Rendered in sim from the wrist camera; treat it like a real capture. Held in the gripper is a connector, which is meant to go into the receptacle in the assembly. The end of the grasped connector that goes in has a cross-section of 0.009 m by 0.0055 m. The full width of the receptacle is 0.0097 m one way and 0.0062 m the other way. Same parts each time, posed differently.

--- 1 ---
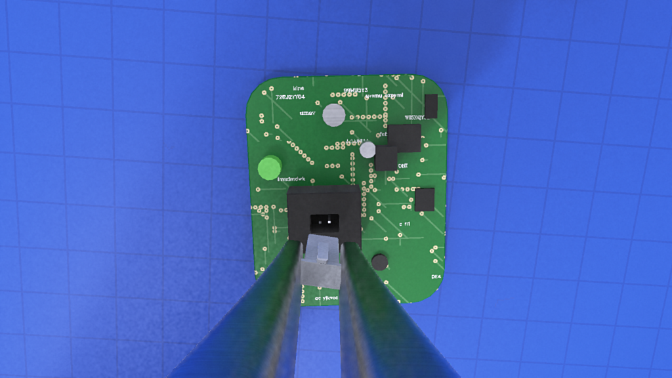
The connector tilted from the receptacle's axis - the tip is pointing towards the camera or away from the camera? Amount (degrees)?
Away, 2 degrees
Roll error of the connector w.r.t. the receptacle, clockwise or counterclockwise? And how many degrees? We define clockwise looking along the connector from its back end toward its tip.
Clockwise, 10 degrees
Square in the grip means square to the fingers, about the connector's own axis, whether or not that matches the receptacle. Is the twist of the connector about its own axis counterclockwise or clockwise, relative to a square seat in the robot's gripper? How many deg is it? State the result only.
Clockwise, 6 degrees
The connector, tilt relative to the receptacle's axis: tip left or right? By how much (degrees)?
0 degrees
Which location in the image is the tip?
(322, 244)
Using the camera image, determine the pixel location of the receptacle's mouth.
(324, 223)
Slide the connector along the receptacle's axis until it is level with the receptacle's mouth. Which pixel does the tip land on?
(322, 233)

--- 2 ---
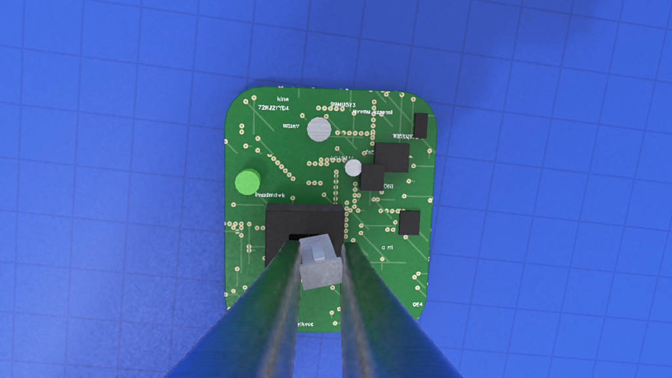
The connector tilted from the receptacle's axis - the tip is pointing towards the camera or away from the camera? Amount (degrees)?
0 degrees
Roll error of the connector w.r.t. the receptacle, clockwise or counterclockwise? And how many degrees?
Counterclockwise, 11 degrees
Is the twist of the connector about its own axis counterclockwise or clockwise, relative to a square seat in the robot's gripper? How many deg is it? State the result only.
Counterclockwise, 12 degrees
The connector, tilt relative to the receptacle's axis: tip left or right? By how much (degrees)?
Left, 2 degrees
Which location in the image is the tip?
(314, 244)
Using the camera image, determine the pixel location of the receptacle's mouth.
(304, 243)
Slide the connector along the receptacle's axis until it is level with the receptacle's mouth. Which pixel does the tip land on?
(314, 244)

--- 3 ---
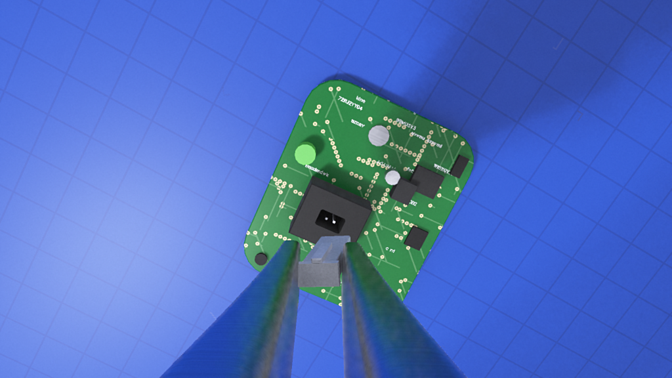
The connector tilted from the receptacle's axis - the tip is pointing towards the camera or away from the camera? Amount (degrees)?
Away, 5 degrees
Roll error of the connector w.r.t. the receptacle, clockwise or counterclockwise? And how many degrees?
Counterclockwise, 30 degrees
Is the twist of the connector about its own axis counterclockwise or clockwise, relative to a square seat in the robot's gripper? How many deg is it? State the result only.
Counterclockwise, 6 degrees
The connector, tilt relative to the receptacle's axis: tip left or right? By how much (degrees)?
Right, 10 degrees
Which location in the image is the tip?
(336, 244)
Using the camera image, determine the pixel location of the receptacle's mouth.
(330, 221)
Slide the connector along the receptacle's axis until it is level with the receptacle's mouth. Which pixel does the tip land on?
(334, 216)

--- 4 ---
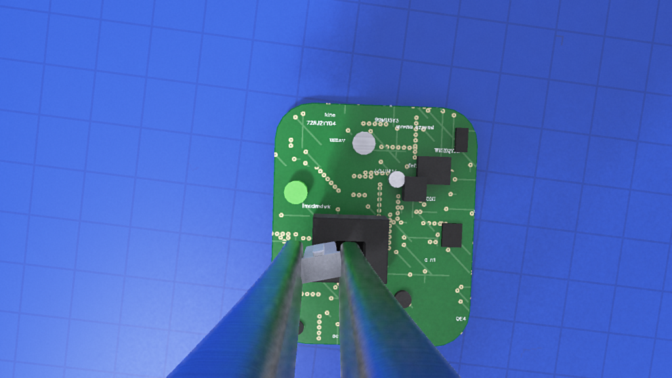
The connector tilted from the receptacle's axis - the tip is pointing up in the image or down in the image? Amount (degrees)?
Down, 2 degrees
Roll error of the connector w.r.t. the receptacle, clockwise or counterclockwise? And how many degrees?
Counterclockwise, 12 degrees
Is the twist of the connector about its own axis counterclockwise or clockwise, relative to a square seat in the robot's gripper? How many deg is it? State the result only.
Counterclockwise, 12 degrees
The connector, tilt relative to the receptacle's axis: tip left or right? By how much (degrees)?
0 degrees
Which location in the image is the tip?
(321, 252)
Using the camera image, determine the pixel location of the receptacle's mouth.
(350, 251)
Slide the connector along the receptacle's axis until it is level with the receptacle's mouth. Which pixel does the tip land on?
(322, 250)

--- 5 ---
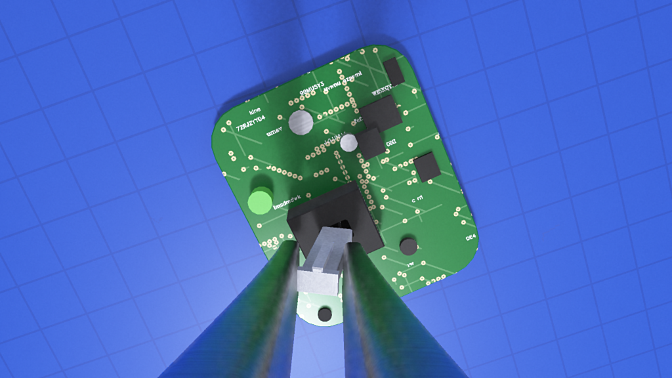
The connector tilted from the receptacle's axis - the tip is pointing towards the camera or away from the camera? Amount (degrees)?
Towards, 4 degrees
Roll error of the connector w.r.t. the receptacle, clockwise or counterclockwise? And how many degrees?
Clockwise, 26 degrees
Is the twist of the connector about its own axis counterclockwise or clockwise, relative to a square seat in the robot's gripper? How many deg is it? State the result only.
Counterclockwise, 1 degree
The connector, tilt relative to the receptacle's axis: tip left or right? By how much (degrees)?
Right, 14 degrees
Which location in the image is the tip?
(337, 235)
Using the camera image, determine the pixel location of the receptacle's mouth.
(336, 233)
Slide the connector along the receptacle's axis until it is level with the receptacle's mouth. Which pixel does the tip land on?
(336, 233)

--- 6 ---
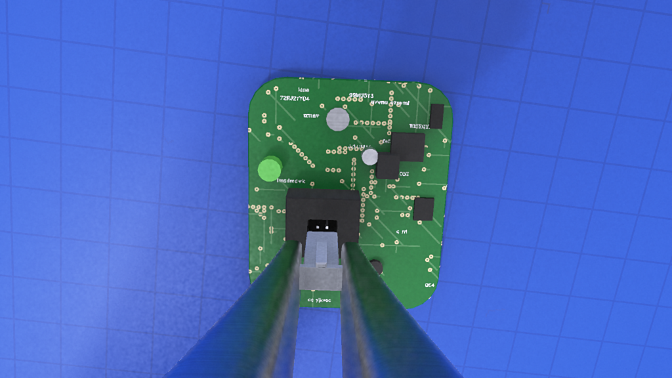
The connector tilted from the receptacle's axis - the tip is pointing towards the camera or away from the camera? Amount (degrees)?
0 degrees
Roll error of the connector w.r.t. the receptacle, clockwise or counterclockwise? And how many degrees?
0 degrees
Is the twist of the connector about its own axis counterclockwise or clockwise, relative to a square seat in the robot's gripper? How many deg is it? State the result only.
0 degrees
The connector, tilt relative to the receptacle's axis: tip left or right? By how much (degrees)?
0 degrees
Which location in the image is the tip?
(322, 240)
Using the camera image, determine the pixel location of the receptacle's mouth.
(322, 228)
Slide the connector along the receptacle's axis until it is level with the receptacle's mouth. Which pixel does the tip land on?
(322, 228)

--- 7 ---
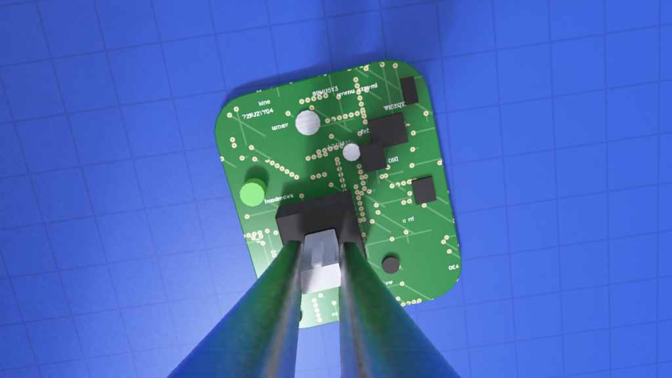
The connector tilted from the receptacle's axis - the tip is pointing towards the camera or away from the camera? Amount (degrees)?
0 degrees
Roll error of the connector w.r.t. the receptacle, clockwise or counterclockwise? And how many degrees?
0 degrees
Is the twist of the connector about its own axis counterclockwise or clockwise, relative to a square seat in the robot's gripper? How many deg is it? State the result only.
Counterclockwise, 16 degrees
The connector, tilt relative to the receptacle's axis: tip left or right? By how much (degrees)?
0 degrees
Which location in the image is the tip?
(321, 240)
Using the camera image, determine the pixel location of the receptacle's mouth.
(321, 240)
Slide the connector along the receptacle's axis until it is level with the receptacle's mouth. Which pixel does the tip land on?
(321, 240)

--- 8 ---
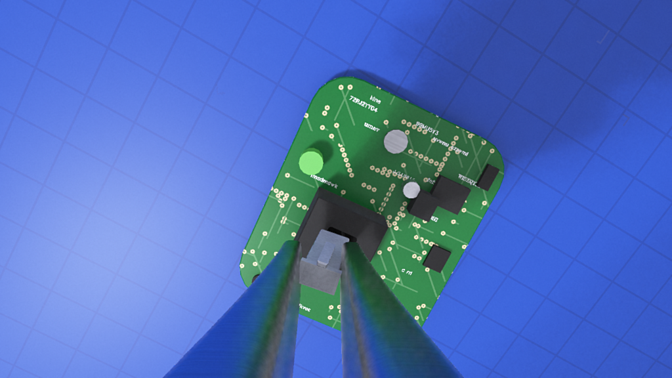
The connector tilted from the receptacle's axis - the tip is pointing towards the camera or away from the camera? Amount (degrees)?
Away, 2 degrees
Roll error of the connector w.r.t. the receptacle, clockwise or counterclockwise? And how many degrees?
Counterclockwise, 8 degrees
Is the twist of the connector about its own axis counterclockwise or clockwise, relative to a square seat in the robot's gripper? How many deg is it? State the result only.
Clockwise, 15 degrees
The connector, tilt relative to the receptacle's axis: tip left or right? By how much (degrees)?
Right, 8 degrees
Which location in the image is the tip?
(332, 241)
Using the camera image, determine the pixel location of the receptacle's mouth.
(339, 240)
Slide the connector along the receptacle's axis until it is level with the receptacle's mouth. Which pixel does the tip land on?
(332, 237)
